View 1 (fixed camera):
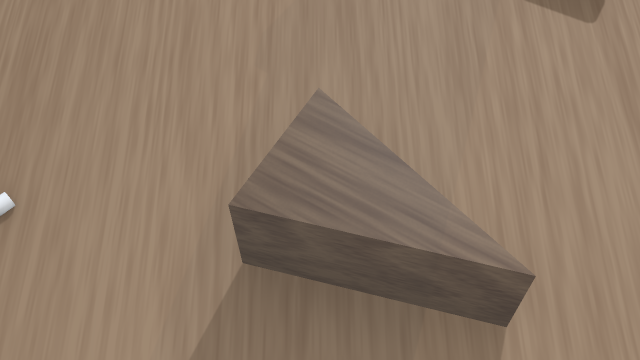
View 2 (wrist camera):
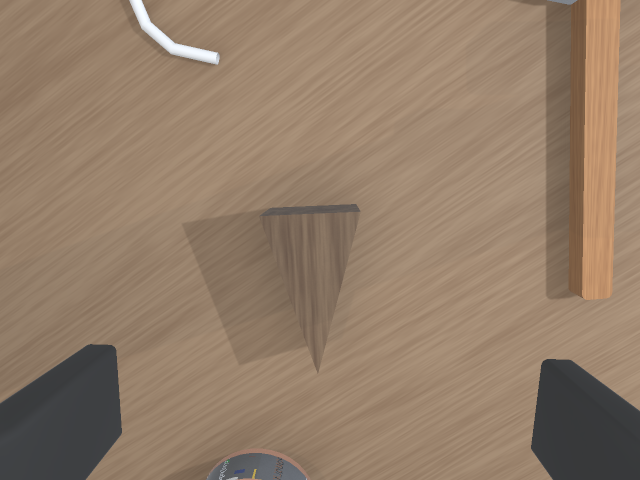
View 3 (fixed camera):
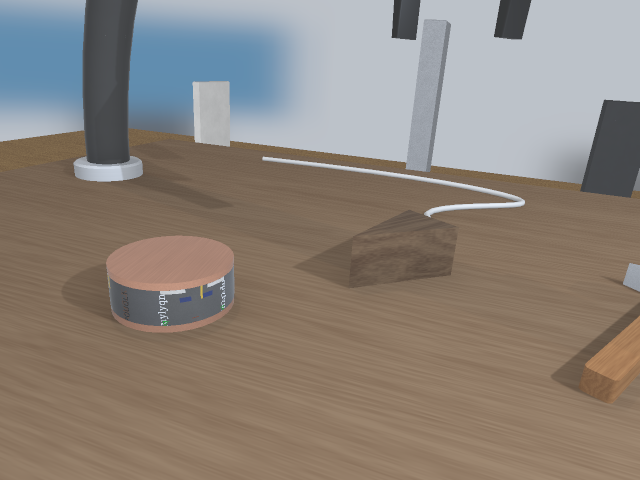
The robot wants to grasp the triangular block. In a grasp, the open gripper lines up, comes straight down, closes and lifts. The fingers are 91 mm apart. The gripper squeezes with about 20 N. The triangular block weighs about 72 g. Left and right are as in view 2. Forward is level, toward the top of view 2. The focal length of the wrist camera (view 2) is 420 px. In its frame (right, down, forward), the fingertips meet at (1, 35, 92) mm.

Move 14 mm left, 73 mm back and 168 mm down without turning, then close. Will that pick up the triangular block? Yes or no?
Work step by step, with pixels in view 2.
Open fingertips: (236, 356) and (377, 360)
Their height above the table: 22 mm
Way in: clear.
The fingers overlap it by 23 mm from their tips.
Width at the pads: 4 mm
Once gripped, the pads press on it about 15° from head-on.
Weight: about 72 g
Center of mass: (314, 260), 58 mm horizontally from the middle of where it's gripped
The pads can hold that.
Answer: Yes

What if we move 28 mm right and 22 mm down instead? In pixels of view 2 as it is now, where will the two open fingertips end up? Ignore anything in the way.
(260, 350) and (601, 361)

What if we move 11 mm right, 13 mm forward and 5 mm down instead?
(172, 330) and (580, 343)
